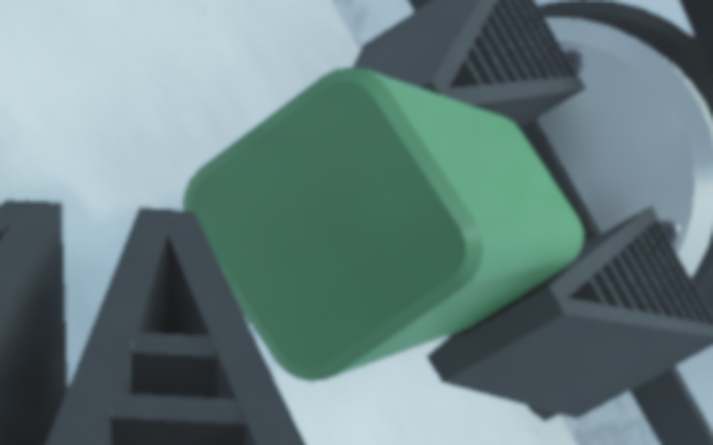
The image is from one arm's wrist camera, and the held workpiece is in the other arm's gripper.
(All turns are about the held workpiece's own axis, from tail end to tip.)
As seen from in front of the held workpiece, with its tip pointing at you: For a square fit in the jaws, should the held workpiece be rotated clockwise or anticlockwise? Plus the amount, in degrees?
clockwise, 4°
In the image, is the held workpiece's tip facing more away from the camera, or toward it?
toward
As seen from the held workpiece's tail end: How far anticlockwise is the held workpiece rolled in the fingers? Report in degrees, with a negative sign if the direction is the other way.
-4
